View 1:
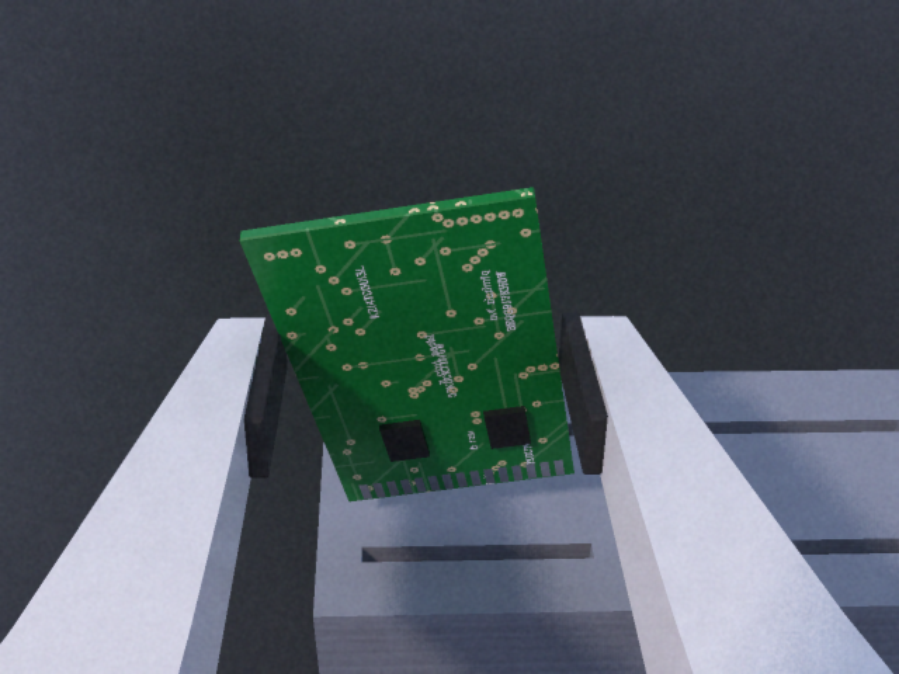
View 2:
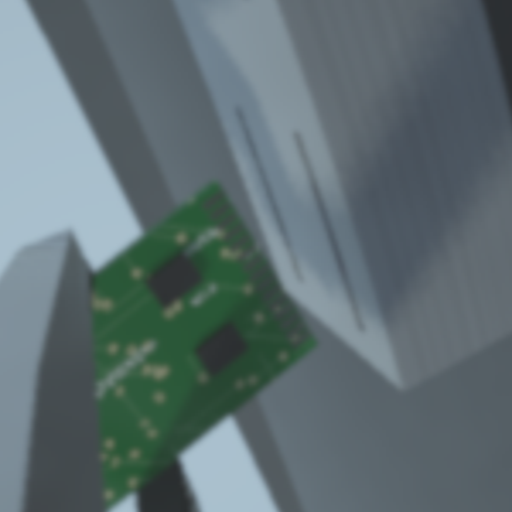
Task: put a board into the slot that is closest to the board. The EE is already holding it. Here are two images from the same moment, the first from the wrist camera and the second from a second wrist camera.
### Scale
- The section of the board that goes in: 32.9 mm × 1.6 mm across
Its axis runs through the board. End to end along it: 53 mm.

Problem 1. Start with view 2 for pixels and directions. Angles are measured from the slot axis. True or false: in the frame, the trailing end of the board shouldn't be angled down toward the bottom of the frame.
True
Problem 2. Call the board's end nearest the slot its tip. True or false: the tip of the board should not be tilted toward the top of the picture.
True
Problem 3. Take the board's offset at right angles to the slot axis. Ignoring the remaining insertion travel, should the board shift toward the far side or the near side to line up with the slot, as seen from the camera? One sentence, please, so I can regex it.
It should shift toward the near side.
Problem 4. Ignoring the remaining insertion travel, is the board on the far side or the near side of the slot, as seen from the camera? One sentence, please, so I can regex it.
It is on the far side.
